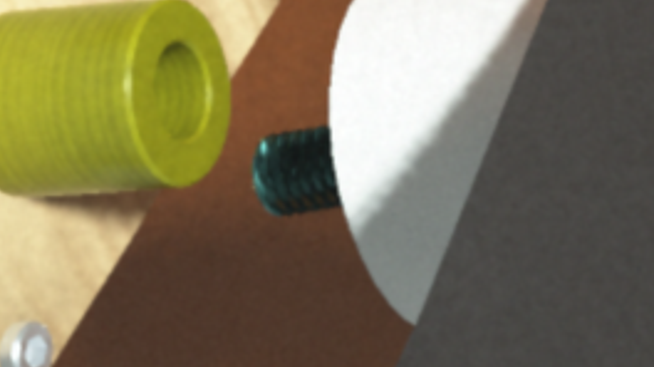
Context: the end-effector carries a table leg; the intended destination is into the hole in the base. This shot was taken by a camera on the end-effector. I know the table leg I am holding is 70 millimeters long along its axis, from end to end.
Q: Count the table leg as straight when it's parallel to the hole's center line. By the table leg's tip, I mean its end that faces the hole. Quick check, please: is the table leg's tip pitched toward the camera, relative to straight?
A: No
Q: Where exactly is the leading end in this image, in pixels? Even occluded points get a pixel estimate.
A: [274, 175]
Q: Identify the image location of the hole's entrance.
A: [183, 91]
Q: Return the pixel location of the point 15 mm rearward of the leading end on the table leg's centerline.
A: [421, 150]
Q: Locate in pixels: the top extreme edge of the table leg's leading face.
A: [269, 135]
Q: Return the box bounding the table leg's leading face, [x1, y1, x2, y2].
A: [250, 135, 297, 216]
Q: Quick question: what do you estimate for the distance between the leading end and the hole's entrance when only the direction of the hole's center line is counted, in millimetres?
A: 9.2
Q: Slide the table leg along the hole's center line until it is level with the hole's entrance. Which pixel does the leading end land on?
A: [182, 182]
